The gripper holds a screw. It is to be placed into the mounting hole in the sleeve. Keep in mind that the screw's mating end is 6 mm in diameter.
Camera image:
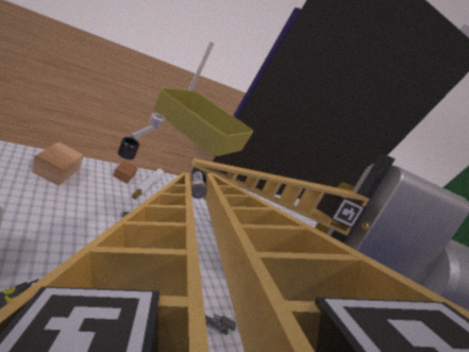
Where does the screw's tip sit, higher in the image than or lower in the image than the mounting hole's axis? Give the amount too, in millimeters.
higher, 3.6 mm
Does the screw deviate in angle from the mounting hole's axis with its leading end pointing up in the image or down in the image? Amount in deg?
0°
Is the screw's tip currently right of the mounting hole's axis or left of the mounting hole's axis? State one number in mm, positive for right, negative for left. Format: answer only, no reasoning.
-2.2
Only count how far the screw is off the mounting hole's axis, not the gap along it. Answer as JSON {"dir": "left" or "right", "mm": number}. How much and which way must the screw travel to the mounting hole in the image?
{"dir": "right", "mm": 2.2}
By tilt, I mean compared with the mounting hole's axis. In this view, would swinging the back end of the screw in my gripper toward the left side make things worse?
Yes
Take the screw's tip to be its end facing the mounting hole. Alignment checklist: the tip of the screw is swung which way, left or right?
right
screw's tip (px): (197, 176)
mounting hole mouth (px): (200, 180)
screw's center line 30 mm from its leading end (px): (197, 188)
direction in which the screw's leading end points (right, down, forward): [0.09, -0.18, 0.98]
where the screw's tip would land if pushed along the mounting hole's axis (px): (197, 175)
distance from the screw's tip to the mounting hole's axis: 4.2 mm
